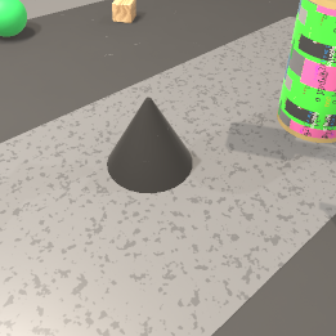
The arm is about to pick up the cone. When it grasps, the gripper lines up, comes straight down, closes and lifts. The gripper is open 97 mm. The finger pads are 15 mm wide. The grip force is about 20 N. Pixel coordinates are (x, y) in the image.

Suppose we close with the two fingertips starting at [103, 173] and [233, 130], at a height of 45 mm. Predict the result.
The fingers miss it, and close on air.
